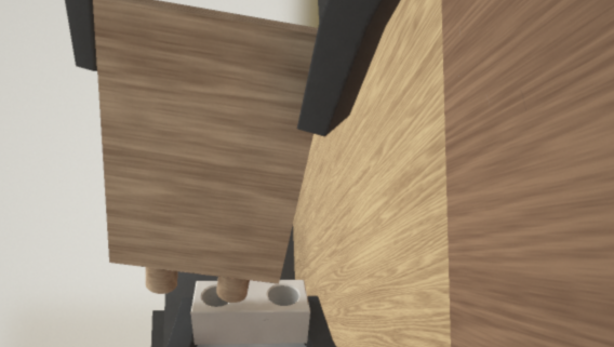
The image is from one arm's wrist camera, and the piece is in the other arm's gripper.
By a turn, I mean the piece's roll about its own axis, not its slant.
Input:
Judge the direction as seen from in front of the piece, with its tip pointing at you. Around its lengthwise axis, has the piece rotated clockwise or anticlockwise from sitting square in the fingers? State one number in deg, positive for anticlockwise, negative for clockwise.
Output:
-24
